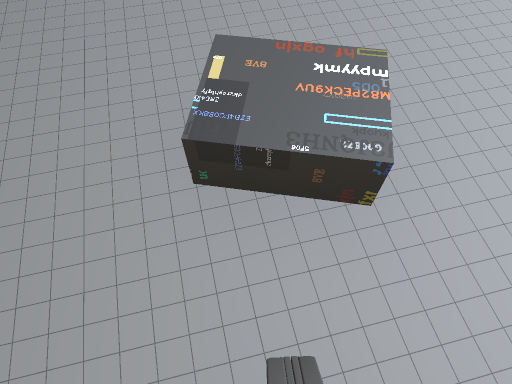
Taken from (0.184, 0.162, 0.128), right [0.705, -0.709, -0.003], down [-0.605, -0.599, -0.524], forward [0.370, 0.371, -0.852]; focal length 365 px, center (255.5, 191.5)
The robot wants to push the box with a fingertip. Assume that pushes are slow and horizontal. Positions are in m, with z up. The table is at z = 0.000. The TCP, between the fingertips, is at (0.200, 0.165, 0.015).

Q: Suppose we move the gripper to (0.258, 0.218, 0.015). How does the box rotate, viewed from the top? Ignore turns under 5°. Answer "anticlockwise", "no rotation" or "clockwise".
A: no rotation
